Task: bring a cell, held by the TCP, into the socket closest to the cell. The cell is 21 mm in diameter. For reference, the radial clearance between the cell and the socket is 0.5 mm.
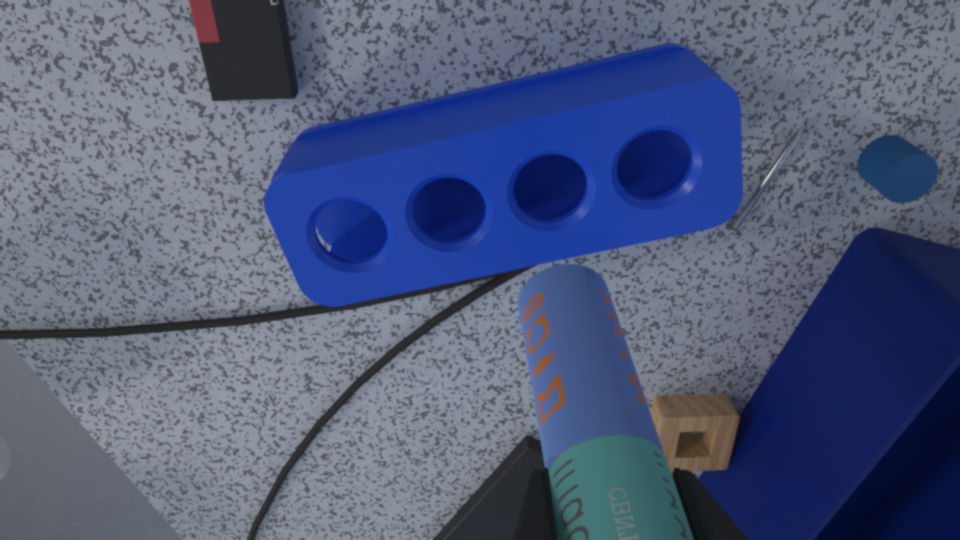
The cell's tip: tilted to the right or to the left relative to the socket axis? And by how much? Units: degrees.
1° left
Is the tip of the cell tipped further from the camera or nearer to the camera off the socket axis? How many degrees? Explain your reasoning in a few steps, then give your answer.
Tip at [562, 299]
50 mm back along its center line: [610, 486]
If it were straight, that would be at [602, 467]
The difference has a component of 22.2 px further from the camera
At about 4.01 px/mm, that's 22.2 / 4.01 = 5.5 mm
Its back end leans asin(5.5 / 50) = 6° that way, so its tip points nearer to the camera
Answer: 6° nearer
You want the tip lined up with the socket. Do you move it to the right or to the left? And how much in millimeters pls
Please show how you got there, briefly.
Tip at [562, 299], socket at [551, 192]
Gap along the axis ≈ 50.3 mm
Pushed straight in, it lands at [540, 202]
Its miss has a component of 13.1 px to the left
Scale that way ≈ 3.45 px/mm
Offset = 13.1 / 3.45 = 3.8 mm
Answer: 3.8 mm right
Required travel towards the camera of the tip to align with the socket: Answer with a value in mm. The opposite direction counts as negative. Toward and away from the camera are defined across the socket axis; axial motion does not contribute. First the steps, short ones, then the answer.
Tip at [562, 299], socket at [551, 192]
Gap along the axis ≈ 50.3 mm
Pushed straight in, it lands at [540, 202]
Its miss has a component of 7.1 px further from the camera
Scale that way ≈ 3.07 px/mm
Offset = 7.1 / 3.07 = 2.3 mm
Answer: 2.3
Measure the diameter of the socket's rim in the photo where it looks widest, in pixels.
76
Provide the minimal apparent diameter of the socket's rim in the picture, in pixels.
67
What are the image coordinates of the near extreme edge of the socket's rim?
[543, 158]
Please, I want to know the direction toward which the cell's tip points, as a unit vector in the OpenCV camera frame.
[-0.07, -0.61, 0.79]
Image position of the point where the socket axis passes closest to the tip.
[577, 287]
